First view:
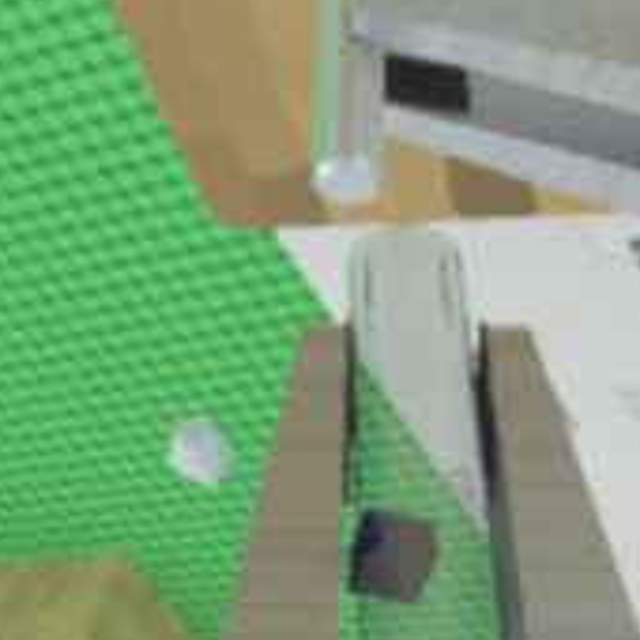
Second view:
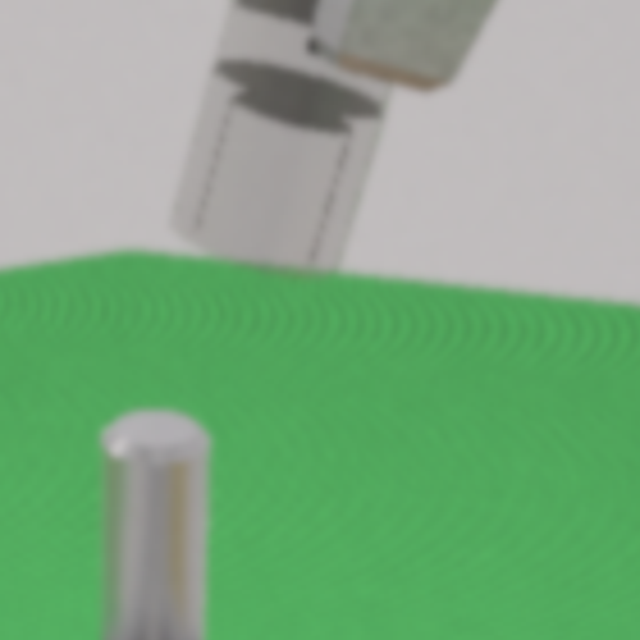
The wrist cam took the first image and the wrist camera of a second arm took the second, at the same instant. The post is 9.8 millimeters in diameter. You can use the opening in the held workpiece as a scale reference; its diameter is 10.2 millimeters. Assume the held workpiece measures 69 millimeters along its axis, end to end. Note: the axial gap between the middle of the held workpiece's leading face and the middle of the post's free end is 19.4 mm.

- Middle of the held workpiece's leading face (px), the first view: (404, 268)
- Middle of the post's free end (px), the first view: (348, 186)
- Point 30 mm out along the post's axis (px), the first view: (345, 363)
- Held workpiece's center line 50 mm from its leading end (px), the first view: (427, 558)
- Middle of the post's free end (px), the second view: (155, 428)
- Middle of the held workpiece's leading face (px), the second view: (254, 245)
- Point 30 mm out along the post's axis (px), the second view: (161, 101)
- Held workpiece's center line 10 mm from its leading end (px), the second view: (287, 130)
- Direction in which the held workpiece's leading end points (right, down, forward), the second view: [-0.24, 0.88, 0.42]
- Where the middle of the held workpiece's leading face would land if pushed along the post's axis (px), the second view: (245, 454)
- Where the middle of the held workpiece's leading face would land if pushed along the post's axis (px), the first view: (403, 157)
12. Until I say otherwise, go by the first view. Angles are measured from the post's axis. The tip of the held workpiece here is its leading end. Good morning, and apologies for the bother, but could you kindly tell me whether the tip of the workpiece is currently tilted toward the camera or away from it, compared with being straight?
Away
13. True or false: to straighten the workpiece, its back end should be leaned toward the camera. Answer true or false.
false
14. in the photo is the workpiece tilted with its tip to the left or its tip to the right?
left
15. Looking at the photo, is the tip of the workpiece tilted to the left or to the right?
To the left.
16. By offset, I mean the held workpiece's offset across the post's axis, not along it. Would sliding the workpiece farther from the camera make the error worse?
No
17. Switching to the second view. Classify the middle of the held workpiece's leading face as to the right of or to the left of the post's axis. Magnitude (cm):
Right, 0.81 cm
